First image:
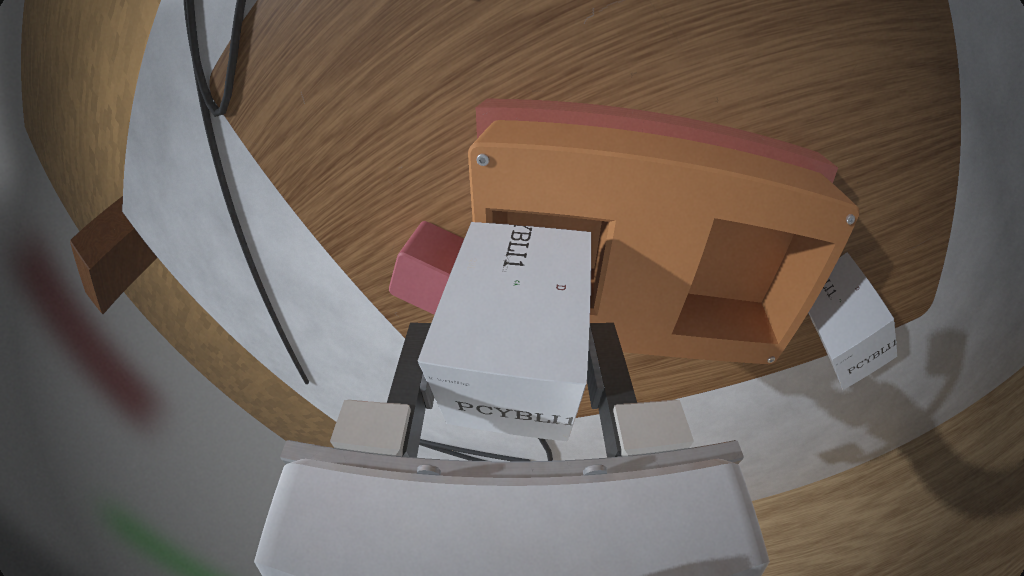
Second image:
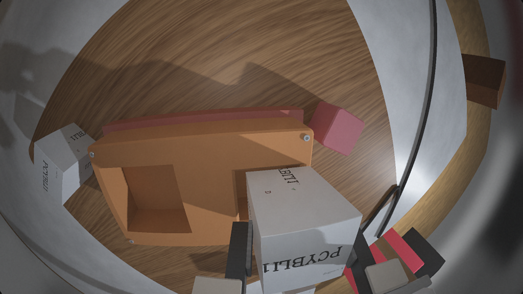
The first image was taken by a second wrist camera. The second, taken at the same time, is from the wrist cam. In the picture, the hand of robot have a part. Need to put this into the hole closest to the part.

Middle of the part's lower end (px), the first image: (529, 269)
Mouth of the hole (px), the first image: (546, 266)
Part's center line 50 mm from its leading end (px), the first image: (506, 390)
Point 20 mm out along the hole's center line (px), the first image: (540, 301)
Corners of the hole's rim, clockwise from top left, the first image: (490, 213), (609, 224), (593, 311), (495, 300)
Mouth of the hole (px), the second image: (268, 196)
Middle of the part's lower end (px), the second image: (278, 197)
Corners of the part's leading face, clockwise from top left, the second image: (245, 171), (309, 165), (305, 217), (249, 225)
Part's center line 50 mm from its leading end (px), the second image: (306, 252)
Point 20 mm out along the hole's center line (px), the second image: (276, 216)
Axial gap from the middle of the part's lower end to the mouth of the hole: 2.7 mm
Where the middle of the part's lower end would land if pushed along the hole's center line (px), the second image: (277, 195)
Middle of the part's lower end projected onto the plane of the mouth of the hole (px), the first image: (531, 265)
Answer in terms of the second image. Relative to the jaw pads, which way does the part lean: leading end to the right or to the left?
Left
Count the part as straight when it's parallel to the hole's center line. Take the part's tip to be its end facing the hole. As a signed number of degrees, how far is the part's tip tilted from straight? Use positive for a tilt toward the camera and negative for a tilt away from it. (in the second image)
-6°
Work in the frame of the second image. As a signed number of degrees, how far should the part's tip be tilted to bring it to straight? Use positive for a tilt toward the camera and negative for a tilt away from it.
+6°
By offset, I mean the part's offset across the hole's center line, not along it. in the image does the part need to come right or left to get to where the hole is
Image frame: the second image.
left
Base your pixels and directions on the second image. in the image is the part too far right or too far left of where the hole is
too far right
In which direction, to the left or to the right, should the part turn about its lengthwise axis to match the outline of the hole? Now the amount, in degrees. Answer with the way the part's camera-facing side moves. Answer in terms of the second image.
0 deg
